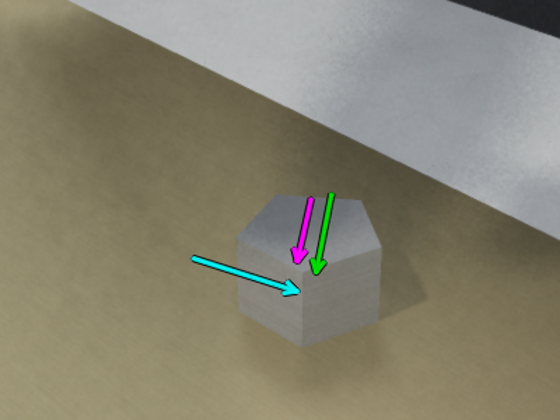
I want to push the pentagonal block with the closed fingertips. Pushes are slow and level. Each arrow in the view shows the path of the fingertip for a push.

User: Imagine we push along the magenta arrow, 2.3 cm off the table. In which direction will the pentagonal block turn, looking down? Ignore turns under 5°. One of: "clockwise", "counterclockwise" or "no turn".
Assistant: counterclockwise
